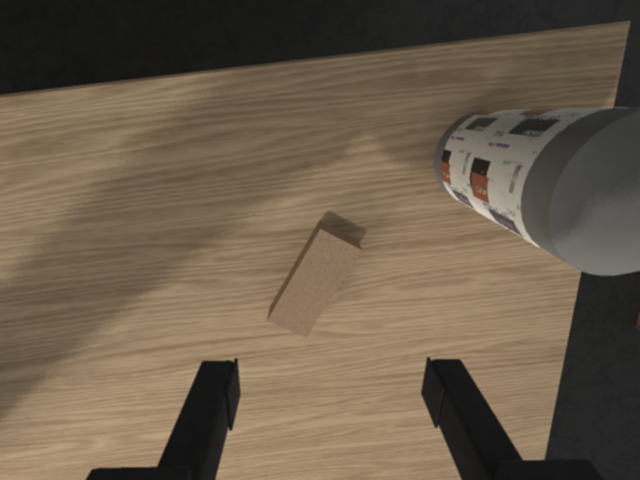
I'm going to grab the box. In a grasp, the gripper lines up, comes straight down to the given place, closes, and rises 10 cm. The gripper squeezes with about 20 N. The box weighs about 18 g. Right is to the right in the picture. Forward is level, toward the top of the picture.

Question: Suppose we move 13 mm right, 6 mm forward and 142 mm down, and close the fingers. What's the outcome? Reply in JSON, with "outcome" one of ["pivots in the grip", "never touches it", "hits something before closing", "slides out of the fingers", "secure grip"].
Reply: {"outcome": "slides out of the fingers"}
